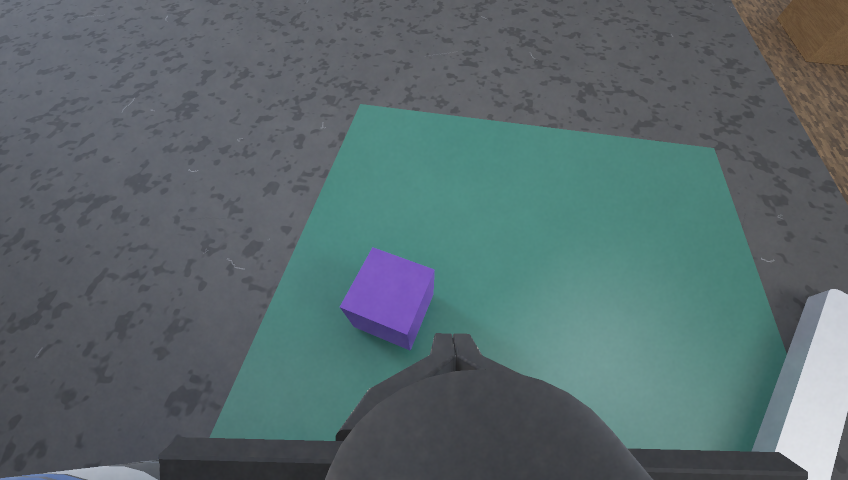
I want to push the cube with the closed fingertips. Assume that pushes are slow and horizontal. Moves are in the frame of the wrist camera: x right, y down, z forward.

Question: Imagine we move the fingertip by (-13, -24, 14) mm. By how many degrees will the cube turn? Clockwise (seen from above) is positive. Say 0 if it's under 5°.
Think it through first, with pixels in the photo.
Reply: The push goes from (452, 351) to (420, 286).
In the photo, it goes mostly up.
The center of mass is at (391, 300). Projected to the push's height, it's at (390, 293).
The push's line passes right of the center of mass.
Pushing up, right of the center of mass, turns it counterclockwise.
Answer: -18

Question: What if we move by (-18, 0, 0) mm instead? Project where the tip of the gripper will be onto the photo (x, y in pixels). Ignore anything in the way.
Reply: (408, 351)

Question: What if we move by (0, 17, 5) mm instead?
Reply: (451, 387)
